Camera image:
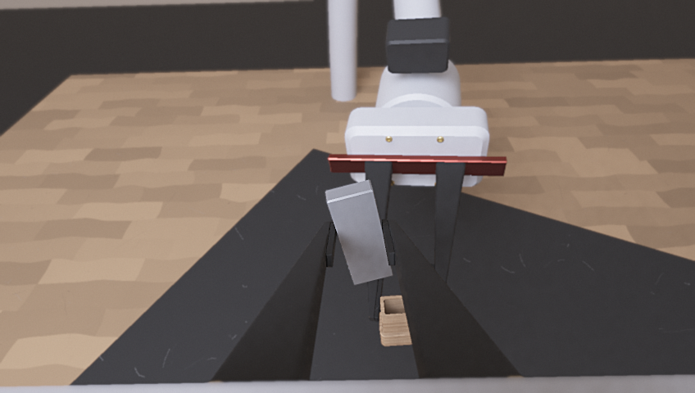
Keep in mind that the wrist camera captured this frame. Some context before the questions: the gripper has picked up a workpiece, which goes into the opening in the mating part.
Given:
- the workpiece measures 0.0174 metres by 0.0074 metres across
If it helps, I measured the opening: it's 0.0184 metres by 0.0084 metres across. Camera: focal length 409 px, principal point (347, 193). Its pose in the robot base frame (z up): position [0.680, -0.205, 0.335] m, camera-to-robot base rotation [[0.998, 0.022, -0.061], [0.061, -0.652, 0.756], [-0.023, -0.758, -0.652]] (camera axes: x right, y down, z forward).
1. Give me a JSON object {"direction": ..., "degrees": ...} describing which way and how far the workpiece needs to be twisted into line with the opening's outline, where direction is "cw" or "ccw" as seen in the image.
{"direction": "cw", "degrees": 7.7}

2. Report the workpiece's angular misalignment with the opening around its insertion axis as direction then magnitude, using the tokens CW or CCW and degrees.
CCW 7.7

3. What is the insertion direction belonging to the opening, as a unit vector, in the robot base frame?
[0.09, 0.01, -1.00]
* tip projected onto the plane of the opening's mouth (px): (376, 308)
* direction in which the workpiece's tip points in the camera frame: [0.22, 0.76, 0.61]

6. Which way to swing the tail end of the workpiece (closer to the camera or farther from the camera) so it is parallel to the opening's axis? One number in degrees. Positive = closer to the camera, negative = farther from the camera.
2.2

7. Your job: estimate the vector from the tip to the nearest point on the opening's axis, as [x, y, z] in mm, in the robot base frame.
[12.7, 1.6, 1.2]
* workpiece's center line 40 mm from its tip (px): (353, 207)

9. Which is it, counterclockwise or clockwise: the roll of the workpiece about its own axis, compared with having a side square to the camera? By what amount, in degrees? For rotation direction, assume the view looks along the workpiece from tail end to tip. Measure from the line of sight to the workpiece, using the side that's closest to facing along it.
clockwise, 2.2°
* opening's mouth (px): (403, 305)
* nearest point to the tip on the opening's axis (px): (401, 270)

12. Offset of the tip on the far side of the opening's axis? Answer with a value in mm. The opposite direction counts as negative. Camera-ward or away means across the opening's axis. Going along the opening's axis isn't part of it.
-0.9

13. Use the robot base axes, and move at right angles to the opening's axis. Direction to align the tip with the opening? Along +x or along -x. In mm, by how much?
+x, 12.7 mm
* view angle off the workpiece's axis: 40.6°

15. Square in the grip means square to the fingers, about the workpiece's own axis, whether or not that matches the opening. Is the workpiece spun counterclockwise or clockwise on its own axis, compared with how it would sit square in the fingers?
counterclockwise

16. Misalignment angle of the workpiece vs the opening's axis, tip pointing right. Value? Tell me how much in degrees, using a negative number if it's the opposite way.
5.9

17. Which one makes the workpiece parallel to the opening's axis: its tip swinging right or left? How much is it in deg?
left, 5.9°
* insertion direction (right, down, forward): [0.12, 0.75, 0.65]
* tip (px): (372, 274)
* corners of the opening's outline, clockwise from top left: (383, 299), (421, 296), (423, 311), (384, 314)

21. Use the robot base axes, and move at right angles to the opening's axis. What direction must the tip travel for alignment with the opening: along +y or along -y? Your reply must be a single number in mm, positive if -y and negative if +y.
-1.6
